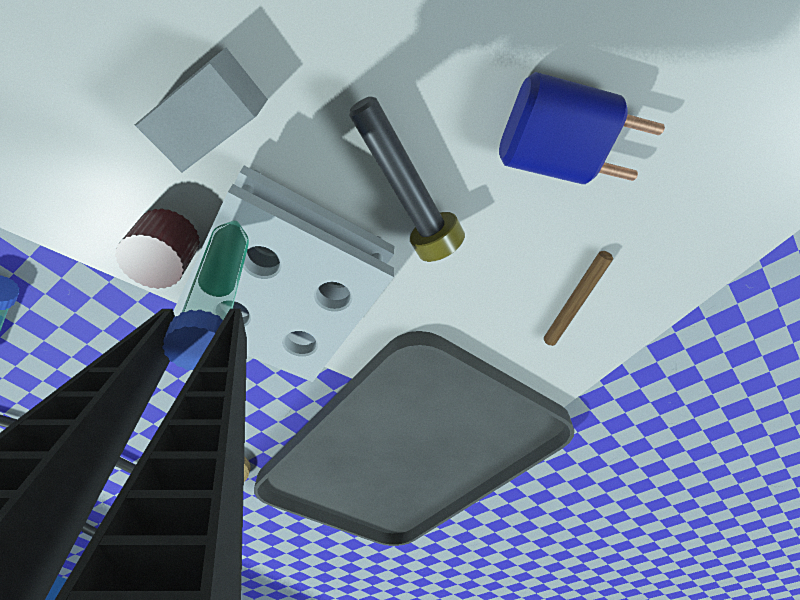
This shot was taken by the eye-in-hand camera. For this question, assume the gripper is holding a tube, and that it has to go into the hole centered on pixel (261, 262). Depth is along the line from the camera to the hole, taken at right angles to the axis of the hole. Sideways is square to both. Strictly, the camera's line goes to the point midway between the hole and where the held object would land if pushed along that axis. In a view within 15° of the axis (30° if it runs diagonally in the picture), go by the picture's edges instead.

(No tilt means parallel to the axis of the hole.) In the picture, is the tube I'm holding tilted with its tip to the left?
Yes

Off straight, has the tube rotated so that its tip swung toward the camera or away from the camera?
Away from the camera

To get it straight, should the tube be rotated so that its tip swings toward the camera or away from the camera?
Toward the camera

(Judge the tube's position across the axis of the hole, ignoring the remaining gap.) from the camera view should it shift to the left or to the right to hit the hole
to the right

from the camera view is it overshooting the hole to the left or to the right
to the left

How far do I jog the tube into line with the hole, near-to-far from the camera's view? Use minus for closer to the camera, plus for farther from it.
+12.1 mm
